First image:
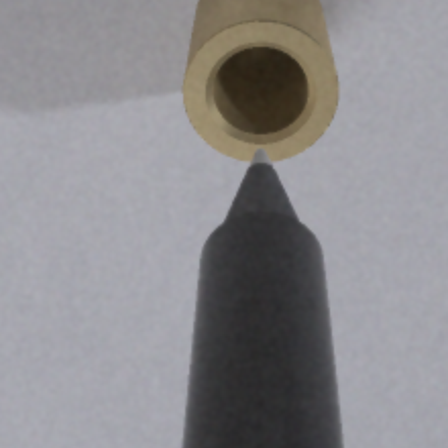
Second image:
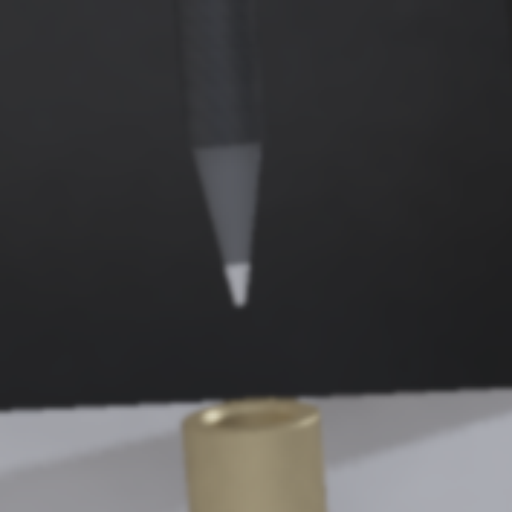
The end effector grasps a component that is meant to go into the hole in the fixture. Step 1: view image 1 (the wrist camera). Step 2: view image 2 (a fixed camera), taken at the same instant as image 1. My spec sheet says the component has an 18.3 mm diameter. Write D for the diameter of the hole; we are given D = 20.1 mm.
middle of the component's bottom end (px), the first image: (260, 152)
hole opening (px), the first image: (261, 94)
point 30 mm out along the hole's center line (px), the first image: (262, 161)
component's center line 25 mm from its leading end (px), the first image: (261, 224)
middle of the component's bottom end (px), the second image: (240, 303)
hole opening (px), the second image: (250, 415)
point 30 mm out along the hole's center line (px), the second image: (240, 287)
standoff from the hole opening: 26 mm
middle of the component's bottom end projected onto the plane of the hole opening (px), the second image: (249, 415)
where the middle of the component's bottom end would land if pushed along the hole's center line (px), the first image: (259, 94)

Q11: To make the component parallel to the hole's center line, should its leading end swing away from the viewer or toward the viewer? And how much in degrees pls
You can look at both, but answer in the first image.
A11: 0.1° toward
